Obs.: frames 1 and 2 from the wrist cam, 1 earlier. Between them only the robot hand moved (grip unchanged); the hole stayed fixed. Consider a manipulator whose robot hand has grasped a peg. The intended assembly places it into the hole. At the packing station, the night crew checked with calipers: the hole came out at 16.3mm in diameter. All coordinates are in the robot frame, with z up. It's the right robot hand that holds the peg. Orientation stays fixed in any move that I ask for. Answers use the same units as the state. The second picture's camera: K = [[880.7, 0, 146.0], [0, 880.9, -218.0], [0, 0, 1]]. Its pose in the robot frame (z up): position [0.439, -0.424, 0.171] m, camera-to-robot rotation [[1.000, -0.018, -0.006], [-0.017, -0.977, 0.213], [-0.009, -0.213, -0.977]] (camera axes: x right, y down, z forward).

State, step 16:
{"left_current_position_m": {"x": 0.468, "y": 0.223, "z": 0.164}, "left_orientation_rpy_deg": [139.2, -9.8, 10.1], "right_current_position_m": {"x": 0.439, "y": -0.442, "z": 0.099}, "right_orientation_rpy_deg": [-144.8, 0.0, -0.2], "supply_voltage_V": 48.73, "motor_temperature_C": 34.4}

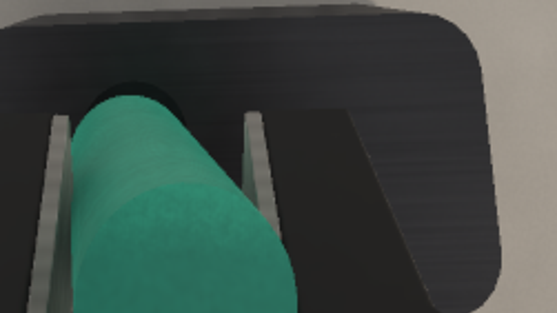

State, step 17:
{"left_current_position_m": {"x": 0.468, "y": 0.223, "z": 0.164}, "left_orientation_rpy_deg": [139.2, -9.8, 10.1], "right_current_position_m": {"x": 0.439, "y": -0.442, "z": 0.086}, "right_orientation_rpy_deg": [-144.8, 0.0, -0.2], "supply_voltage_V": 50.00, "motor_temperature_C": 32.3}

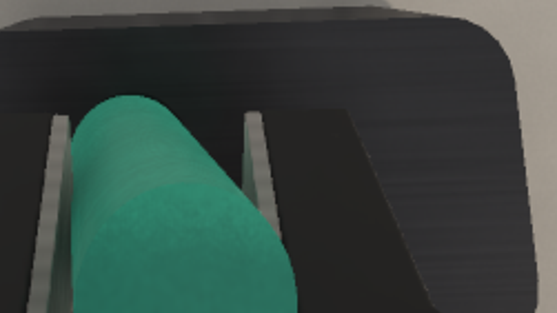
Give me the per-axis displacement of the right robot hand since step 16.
{"x": 0.000, "y": 0.000, "z": -0.013}

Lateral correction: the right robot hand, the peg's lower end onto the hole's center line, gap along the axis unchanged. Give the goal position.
{"x": 0.439, "y": -0.445, "z": 0.086}

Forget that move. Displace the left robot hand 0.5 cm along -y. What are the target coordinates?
{"x": 0.468, "y": 0.218, "z": 0.164}

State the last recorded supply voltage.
50.00 V
